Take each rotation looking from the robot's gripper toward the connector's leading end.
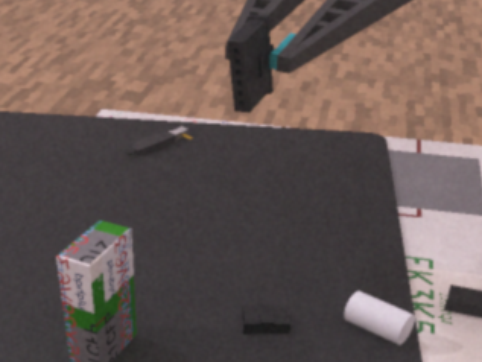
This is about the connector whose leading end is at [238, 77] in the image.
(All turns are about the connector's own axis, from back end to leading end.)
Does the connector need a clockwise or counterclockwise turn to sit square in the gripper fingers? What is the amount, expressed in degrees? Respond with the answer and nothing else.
8.4° counterclockwise
